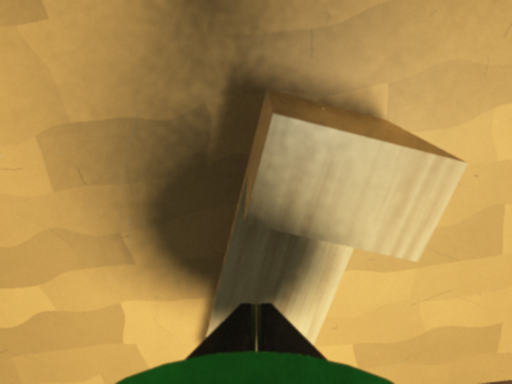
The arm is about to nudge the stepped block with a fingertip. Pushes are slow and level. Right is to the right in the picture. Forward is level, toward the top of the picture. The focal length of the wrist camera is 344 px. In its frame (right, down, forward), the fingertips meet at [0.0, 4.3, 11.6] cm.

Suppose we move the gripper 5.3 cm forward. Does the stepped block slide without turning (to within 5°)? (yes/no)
no

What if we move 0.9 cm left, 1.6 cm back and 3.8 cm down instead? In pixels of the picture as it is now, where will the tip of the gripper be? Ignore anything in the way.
[236, 286]

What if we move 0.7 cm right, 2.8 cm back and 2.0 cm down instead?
[272, 336]

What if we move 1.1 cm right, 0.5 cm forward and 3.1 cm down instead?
[283, 256]

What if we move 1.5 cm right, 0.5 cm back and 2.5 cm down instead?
[293, 285]
